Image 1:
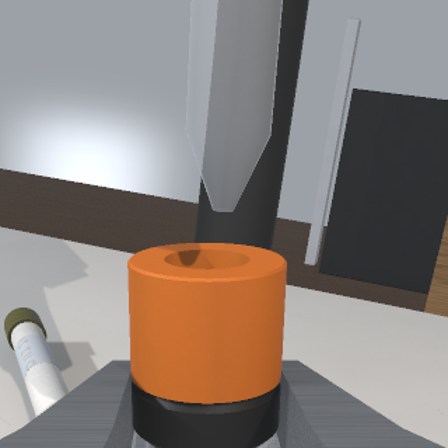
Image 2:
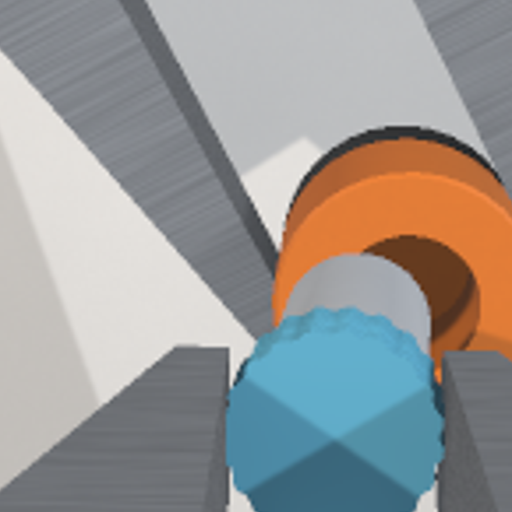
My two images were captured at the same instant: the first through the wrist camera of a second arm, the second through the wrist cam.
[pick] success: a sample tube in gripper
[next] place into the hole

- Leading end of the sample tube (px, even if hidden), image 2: (363, 293)
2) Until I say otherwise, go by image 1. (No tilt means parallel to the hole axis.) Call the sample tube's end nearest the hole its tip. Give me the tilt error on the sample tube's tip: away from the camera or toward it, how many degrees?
Away from the camera, 2°
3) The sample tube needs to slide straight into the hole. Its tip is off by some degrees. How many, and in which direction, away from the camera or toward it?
2 degrees, away from the camera.
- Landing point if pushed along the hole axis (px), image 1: (222, 266)
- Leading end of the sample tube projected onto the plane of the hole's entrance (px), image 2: (363, 272)
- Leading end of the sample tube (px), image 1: (223, 210)
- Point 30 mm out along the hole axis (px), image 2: (417, 402)
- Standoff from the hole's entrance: 8.3 mm
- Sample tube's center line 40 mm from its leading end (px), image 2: (332, 433)
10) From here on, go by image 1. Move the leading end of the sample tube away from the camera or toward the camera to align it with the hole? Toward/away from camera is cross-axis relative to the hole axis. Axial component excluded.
Away
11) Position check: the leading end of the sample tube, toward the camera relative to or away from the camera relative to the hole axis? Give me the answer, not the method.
Toward
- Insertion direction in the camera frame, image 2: [0.05, -0.31, 0.95]
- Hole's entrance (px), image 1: (207, 258)
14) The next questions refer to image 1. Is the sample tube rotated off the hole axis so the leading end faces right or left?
Left
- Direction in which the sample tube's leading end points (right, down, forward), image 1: [-0.05, 0.91, 0.40]
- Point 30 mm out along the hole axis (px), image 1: (209, 48)
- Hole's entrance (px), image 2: (407, 306)
